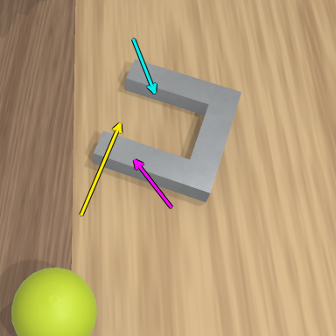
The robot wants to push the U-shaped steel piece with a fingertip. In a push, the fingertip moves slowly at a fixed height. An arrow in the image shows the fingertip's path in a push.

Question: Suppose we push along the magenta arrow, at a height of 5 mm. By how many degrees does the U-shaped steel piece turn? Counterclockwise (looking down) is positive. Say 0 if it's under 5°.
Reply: -17
